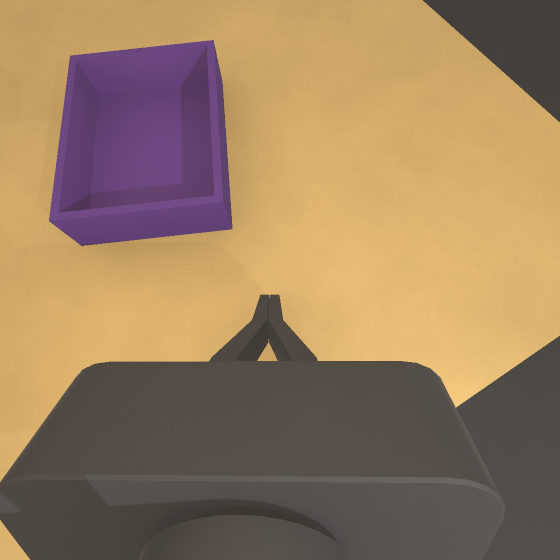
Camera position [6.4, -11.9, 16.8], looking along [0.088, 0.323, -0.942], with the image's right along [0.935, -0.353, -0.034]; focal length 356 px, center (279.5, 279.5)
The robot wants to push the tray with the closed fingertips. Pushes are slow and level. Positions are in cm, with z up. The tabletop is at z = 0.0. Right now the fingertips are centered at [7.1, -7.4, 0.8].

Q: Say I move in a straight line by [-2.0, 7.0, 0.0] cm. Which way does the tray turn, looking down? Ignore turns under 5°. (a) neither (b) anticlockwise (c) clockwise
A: a

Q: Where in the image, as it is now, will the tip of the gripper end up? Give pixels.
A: [188, 199]

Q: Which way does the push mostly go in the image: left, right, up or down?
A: up

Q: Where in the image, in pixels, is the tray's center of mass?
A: [152, 145]

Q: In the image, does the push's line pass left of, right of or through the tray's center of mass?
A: Through it

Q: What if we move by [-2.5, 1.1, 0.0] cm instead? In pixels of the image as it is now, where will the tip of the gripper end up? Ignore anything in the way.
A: [213, 303]

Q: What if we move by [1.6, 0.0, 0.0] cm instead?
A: [302, 293]
